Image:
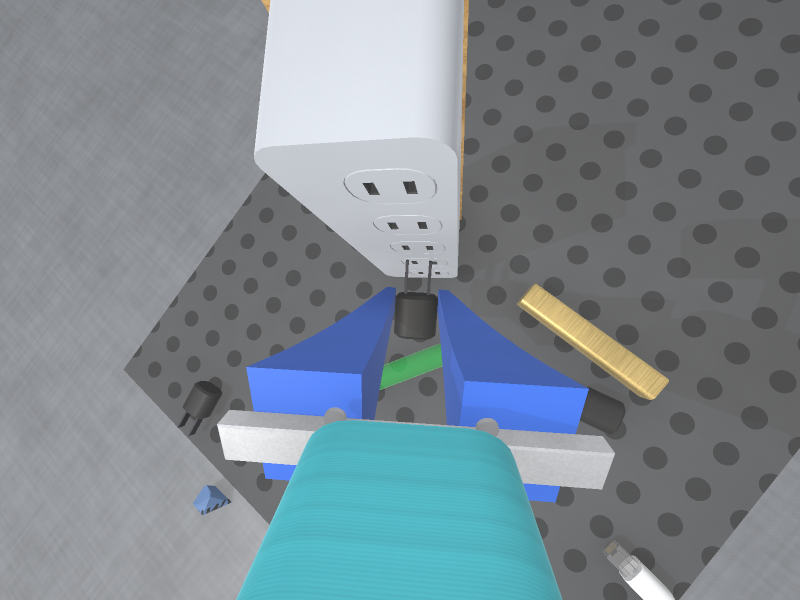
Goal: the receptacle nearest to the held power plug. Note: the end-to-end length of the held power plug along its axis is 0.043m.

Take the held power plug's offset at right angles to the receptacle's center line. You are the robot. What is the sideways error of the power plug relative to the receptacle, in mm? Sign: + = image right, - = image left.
+1.0 mm
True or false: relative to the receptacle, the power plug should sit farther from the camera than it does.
False
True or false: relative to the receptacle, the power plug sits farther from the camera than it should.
True
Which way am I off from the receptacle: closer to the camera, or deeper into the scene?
Deeper into the scene.
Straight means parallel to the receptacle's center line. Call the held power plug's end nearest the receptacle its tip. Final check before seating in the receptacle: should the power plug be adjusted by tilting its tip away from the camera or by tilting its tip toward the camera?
It should be adjusted by tilting its tip 16° away from the camera.
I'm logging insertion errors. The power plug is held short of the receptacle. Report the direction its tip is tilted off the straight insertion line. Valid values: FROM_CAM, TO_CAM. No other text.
TO_CAM
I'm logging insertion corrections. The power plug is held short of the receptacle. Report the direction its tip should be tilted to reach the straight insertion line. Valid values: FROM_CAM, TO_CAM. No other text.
FROM_CAM
